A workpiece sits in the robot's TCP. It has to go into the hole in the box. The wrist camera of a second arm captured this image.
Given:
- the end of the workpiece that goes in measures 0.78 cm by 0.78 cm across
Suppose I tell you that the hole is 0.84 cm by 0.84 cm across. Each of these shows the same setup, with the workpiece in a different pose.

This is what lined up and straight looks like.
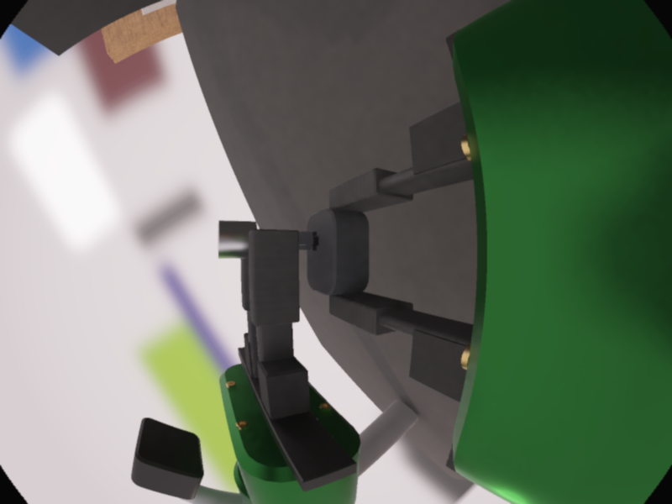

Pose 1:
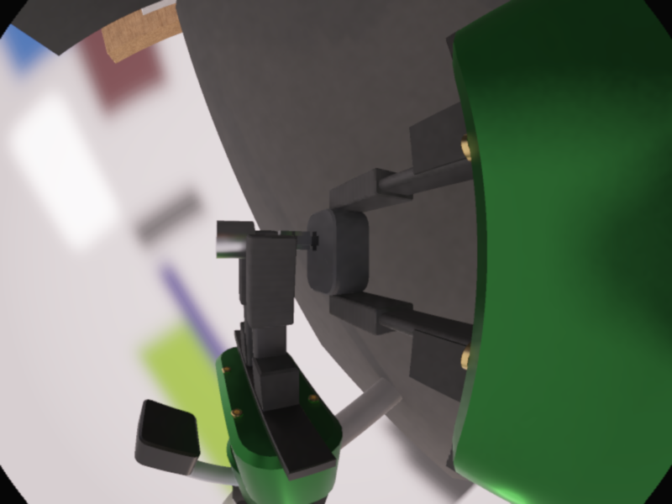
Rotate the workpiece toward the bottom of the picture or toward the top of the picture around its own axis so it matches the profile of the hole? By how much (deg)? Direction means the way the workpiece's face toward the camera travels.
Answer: 0°
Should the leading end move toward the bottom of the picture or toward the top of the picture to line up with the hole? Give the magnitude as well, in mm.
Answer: 0.1 mm down
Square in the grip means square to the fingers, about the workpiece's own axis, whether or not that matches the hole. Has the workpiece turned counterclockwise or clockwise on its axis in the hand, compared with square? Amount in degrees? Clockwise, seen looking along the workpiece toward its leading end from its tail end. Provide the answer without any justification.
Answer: 9° counterclockwise
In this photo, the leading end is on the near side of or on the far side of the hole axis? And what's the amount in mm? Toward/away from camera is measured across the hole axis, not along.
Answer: 0.2 mm to the near side
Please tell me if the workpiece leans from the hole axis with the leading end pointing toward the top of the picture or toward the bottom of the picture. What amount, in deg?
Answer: 0°
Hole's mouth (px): [314, 241]
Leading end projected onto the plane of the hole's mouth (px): [314, 240]
